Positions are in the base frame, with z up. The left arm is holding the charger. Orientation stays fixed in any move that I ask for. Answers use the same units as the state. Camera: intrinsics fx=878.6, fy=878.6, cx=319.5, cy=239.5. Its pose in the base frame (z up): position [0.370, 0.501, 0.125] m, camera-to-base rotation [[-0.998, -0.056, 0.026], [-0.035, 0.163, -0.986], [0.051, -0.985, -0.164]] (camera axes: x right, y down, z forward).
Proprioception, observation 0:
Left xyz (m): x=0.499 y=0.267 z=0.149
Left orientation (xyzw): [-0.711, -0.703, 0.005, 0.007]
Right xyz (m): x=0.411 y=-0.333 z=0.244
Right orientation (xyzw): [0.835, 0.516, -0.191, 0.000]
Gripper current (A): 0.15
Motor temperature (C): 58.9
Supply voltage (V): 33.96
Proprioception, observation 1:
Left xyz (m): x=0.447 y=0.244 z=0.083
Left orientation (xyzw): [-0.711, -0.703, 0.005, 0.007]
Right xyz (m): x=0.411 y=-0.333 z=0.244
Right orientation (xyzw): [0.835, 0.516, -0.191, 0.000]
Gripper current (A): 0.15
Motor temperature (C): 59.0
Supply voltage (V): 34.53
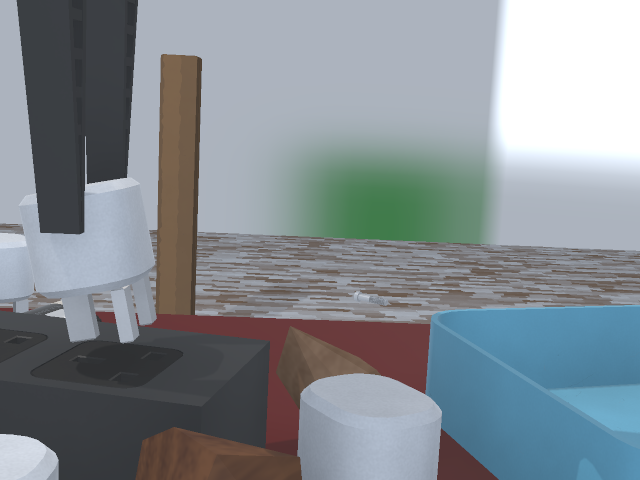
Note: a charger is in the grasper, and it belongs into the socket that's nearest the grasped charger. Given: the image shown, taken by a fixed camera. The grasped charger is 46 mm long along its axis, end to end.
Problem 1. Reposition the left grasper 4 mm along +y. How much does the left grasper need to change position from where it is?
x=0.000 y=0.004 z=0.000
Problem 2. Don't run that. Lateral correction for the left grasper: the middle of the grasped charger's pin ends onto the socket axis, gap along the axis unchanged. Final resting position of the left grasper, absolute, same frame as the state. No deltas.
x=0.447 y=0.244 z=0.083
